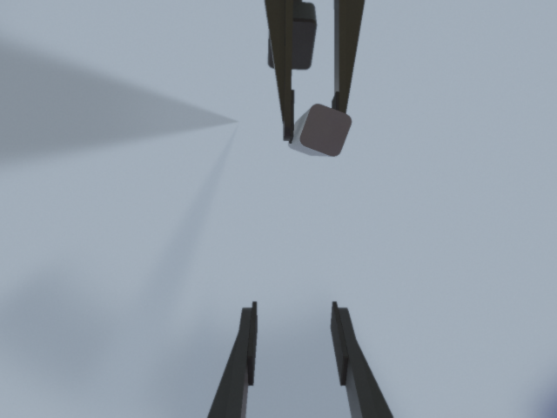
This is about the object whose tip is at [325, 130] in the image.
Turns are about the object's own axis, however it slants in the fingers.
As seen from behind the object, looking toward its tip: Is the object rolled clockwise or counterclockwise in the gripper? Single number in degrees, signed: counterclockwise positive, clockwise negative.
+18

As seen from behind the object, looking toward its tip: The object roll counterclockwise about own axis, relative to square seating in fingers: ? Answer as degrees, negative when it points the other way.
+18

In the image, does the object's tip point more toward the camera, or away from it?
toward
